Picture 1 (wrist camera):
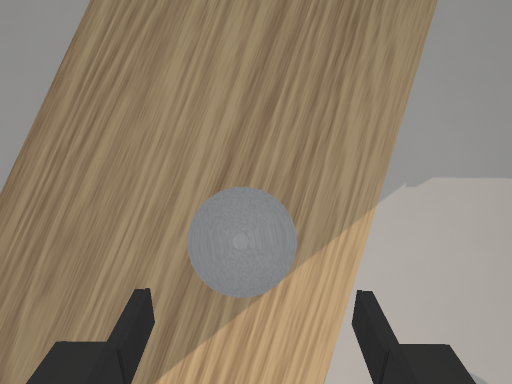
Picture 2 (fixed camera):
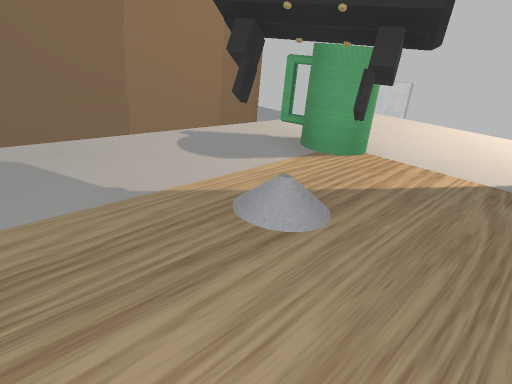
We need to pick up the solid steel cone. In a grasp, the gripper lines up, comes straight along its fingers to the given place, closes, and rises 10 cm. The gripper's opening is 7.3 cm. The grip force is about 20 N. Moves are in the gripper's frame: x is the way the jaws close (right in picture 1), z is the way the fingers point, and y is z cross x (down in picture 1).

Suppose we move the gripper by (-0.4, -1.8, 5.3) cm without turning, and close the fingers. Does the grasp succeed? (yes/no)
no

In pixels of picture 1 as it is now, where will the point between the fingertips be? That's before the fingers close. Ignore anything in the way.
(246, 202)
